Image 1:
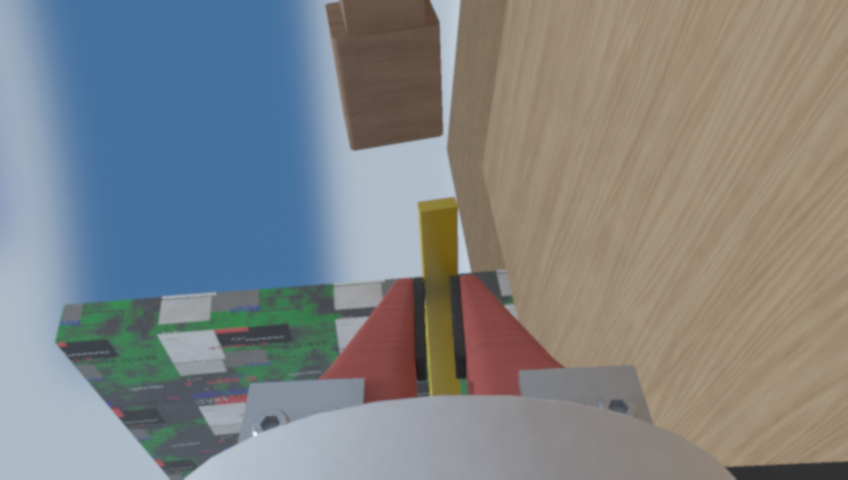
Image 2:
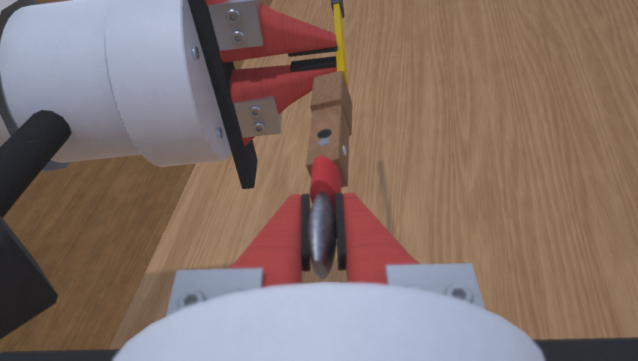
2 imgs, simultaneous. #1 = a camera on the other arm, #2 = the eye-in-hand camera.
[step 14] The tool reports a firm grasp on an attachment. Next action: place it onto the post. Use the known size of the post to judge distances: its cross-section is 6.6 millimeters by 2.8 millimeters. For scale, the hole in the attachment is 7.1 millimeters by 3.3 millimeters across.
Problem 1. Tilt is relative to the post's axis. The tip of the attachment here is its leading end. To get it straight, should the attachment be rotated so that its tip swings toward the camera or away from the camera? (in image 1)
Toward the camera
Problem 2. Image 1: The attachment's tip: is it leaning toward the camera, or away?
away
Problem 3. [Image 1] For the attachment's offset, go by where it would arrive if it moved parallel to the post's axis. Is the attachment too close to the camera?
Yes.
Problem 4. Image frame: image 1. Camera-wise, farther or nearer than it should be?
Nearer
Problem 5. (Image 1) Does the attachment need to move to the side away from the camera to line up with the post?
Yes
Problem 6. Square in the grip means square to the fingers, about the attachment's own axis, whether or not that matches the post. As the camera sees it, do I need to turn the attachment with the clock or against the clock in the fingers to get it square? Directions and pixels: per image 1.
with
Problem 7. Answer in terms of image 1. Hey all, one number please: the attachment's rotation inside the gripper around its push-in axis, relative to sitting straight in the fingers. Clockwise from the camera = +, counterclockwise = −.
-15.5°
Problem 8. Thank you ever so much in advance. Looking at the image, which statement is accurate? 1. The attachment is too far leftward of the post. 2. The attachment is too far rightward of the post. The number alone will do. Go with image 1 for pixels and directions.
1
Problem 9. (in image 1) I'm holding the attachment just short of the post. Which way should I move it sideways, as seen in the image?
Right.
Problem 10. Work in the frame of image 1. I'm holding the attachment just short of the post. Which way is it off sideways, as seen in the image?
Left.
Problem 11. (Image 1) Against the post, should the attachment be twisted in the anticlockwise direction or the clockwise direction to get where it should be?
clockwise
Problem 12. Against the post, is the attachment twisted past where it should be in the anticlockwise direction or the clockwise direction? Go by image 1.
anticlockwise
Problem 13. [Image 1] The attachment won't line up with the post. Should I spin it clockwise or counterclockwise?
Spin it 1.8° clockwise.
